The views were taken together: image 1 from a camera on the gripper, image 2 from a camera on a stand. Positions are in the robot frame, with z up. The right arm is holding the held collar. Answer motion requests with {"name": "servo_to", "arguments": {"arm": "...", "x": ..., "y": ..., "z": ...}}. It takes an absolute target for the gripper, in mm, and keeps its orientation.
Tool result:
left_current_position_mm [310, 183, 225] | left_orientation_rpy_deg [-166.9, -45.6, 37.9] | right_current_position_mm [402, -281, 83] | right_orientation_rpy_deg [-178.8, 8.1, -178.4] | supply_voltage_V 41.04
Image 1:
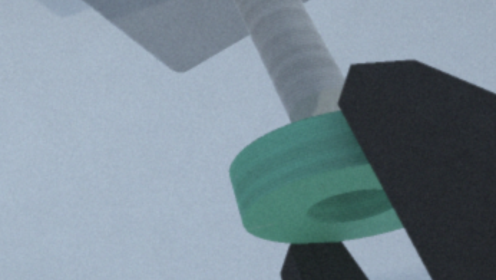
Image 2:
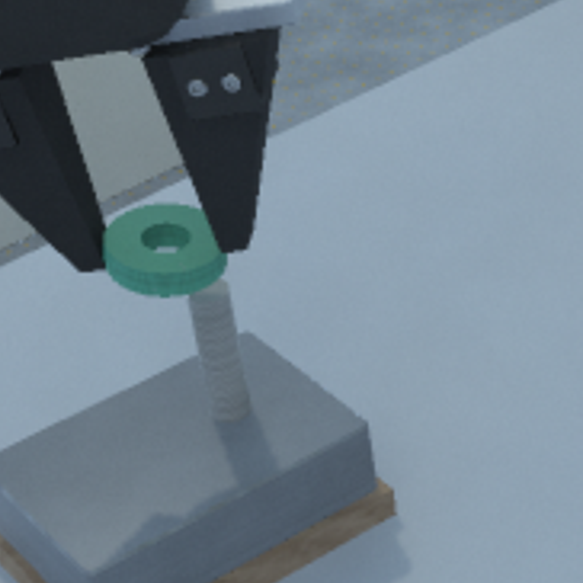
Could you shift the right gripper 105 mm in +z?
{"name": "servo_to", "arguments": {"arm": "right", "x": 402, "y": -281, "z": 188}}
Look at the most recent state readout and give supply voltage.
41.04 V
